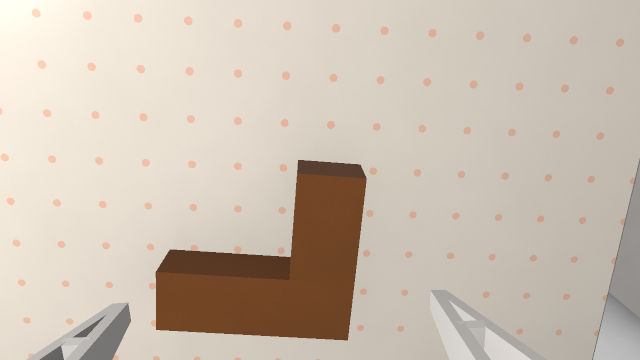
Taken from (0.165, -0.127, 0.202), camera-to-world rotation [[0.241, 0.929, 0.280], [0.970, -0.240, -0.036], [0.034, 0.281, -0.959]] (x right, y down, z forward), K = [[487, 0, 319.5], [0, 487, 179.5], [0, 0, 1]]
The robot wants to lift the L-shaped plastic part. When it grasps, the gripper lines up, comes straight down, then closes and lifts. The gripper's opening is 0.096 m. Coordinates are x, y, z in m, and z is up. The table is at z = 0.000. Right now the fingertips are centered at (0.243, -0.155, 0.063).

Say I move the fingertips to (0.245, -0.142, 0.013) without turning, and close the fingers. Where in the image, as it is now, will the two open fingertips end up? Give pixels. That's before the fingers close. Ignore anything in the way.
(202, 244) and (430, 235)

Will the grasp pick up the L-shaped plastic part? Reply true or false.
true

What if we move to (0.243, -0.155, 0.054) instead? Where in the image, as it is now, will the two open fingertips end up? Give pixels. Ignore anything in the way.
(139, 296) and (423, 284)

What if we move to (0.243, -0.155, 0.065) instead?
(127, 314) and (431, 302)

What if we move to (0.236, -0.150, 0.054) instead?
(146, 274) and (434, 263)

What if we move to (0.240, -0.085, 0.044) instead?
(336, 227) and (608, 217)

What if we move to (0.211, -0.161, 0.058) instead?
(79, 219) and (387, 207)

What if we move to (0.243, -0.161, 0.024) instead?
(147, 261) and (389, 252)

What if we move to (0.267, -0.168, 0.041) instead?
(138, 342) and (392, 331)
